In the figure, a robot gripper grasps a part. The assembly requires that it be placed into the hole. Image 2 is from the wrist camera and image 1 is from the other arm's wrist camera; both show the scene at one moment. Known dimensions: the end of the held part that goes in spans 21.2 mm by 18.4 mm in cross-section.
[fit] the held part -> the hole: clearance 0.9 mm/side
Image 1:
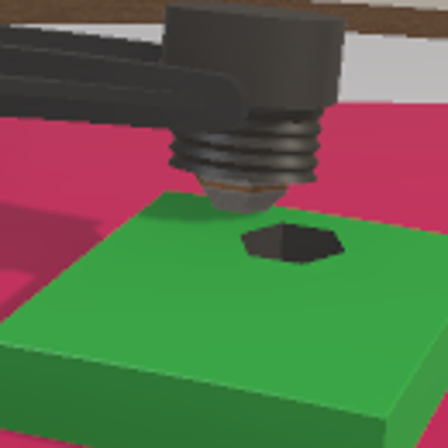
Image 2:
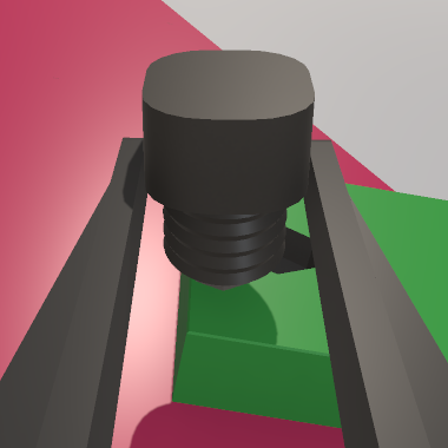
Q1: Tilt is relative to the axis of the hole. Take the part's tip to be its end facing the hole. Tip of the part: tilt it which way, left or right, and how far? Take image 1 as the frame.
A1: 3.9° to the right
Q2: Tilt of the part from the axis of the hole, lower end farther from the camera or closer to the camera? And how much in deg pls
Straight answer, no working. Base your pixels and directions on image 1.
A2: Closer, 9.1°
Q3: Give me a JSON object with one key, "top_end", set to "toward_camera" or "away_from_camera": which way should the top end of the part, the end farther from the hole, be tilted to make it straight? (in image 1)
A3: {"top_end": "toward_camera"}
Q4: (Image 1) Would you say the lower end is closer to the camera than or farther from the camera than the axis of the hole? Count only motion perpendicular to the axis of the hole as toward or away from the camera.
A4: Farther
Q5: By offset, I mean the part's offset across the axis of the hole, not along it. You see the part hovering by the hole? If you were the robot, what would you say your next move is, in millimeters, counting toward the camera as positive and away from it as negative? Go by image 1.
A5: +17.3 mm
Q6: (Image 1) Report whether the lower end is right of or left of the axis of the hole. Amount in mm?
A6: Left, 11.4 mm
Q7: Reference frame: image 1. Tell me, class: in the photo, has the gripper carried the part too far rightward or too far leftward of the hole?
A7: It has carried it too far leftward.
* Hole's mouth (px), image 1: (292, 242)
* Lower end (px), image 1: (239, 206)
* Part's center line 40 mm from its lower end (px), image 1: (254, 26)
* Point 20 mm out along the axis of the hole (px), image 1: (295, 152)
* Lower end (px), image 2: (223, 273)
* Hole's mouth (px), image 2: (274, 245)
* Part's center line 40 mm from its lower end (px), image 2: (227, 98)
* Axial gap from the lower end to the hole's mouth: 1.1 mm
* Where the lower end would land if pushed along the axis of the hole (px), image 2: (222, 278)
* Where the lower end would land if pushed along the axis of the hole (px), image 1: (239, 211)
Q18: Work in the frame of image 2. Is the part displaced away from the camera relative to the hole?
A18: No
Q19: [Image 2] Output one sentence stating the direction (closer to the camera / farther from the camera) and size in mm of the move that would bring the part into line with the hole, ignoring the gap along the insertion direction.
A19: Move it 18.3 mm farther from the camera.
